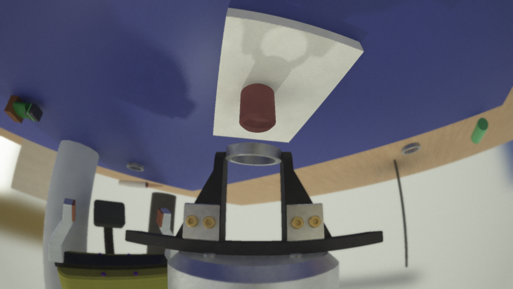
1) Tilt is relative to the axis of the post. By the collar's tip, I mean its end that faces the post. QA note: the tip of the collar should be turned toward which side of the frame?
Left
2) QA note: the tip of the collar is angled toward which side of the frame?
Right
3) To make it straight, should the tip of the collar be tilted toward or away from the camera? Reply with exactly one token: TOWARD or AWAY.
AWAY
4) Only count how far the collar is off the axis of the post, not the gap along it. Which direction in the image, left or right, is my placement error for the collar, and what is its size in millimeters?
Left, 2.0 mm
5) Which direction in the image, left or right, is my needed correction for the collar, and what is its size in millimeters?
Right, 2.0 mm
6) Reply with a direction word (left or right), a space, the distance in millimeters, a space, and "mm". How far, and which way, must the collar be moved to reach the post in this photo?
right 2.0 mm
